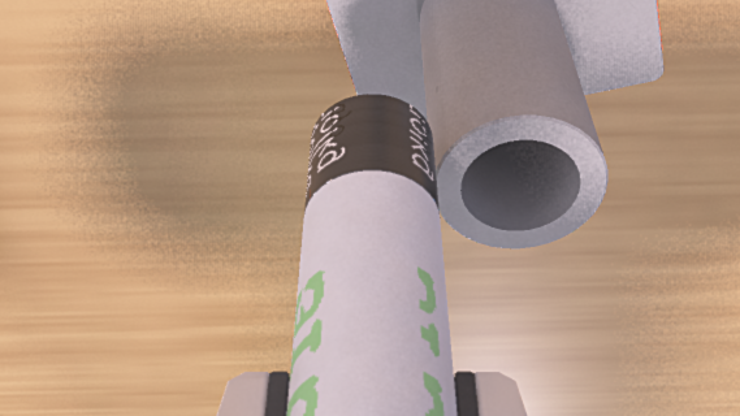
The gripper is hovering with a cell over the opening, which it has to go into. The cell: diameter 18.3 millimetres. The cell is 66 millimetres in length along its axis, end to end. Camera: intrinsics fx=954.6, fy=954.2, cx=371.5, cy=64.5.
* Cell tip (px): [371, 142]
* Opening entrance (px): [520, 186]
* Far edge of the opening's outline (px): [522, 230]
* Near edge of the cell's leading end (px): [364, 92]
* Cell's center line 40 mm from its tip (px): [371, 357]
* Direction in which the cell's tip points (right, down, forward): [0.00, -0.55, 0.83]
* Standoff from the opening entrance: 1.3 mm
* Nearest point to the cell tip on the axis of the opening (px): [521, 192]
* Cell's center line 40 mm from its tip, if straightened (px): [371, 357]
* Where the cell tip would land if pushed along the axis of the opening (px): [371, 136]

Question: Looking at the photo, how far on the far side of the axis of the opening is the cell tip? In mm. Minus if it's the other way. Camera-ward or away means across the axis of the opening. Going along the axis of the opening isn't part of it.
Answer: -12.7

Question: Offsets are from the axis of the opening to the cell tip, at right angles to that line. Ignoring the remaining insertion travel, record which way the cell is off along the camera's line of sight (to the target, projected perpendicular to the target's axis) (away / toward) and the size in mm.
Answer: Toward, 12.7 mm
